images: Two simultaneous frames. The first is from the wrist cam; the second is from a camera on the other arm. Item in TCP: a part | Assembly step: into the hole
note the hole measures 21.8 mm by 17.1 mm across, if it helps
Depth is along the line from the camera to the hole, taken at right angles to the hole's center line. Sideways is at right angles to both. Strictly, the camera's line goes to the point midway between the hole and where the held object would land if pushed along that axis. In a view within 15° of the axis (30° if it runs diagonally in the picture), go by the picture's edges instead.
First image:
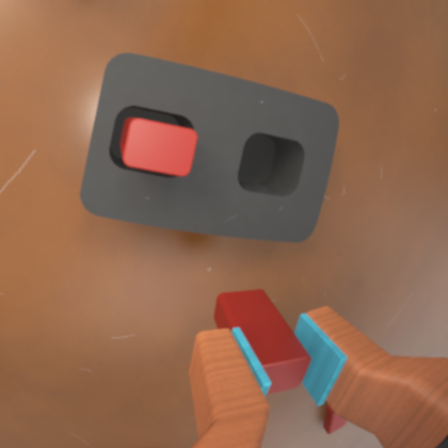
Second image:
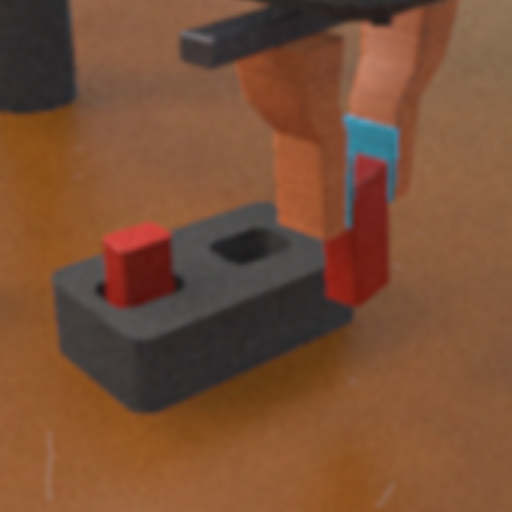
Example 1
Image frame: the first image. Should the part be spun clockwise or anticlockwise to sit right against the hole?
clockwise

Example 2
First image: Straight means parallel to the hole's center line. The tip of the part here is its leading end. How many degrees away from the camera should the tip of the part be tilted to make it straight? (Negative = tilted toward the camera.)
-5°

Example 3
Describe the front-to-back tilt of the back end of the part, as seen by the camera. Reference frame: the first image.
Leaning toward the camera

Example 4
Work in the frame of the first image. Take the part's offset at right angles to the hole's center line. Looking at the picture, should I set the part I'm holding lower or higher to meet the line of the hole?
higher

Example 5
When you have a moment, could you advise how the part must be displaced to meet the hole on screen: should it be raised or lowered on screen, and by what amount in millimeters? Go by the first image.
Raised, 37.7 mm
